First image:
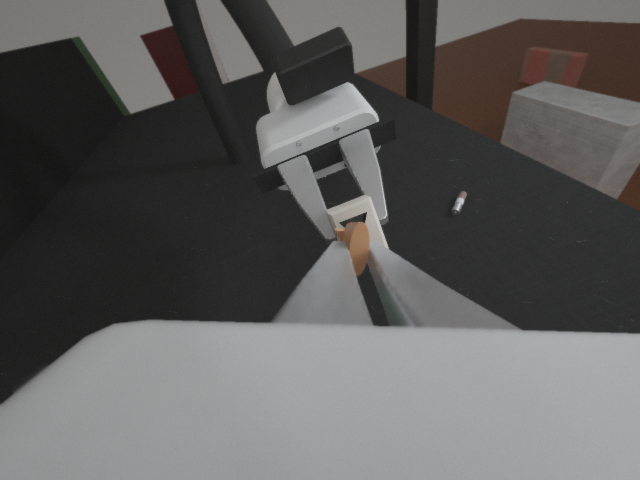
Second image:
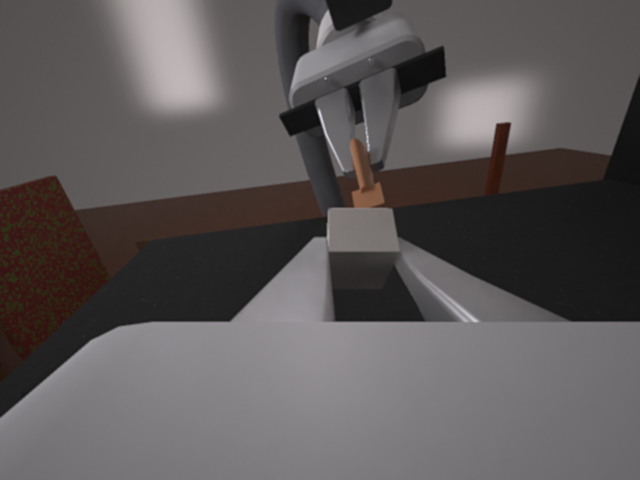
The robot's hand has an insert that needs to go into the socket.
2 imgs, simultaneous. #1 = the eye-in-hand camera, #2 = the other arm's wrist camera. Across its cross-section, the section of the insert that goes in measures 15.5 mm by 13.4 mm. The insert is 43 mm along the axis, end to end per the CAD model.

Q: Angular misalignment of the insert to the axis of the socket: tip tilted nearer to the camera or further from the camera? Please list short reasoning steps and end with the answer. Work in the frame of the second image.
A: Tip at [372, 211]
30 mm back along its center line: [363, 169]
If it were straight, that would be at [366, 171]
The difference has a component of 2.0 px nearer to the camera
At about 1.29 px/mm, that's 2.0 / 1.29 = 1.6 mm
Its rear end leans asin(1.6 / 30) = 3° that way, so its tip points further from the camera
Final answer: Further
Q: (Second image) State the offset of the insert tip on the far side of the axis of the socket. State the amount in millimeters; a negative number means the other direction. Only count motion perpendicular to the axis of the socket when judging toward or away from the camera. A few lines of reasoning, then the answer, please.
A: Tip at [372, 211], socket at [357, 222]
Gap along the axis ≈ 8.6 mm
Pushed straight in, it lands at [373, 225]
Its miss has a component of 4.7 px further from the camera
Scale that way ≈ 1.17 px/mm
Offset = 4.7 / 1.17 = 4.0 mm
Final answer: 4.0
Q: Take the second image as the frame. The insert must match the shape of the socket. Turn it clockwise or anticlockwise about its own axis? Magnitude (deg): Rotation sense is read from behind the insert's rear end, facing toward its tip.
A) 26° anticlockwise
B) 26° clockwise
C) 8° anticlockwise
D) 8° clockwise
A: A
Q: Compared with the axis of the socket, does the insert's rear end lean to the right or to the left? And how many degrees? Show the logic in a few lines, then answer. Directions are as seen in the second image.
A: Tip at [372, 211]
30 mm back along its center line: [363, 169]
If it were straight, that would be at [366, 171]
The difference has a component of 3.3 px to the left
At about 1.77 px/mm, that's 3.3 / 1.77 = 1.9 mm
Its rear end leans asin(1.9 / 30) = 4° that way, so its tip points to the right
Final answer: 4° left
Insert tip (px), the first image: [345, 236]
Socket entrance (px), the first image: [355, 225]
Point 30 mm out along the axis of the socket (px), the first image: [363, 234]
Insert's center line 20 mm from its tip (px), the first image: [351, 241]
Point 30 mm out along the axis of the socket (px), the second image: [353, 178]
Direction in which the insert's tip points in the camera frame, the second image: [0.07, 0.86, -0.51]
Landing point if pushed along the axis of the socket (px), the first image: [344, 233]
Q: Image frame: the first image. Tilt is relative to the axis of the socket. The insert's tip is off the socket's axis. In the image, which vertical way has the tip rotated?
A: Down
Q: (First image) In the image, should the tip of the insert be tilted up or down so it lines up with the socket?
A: up
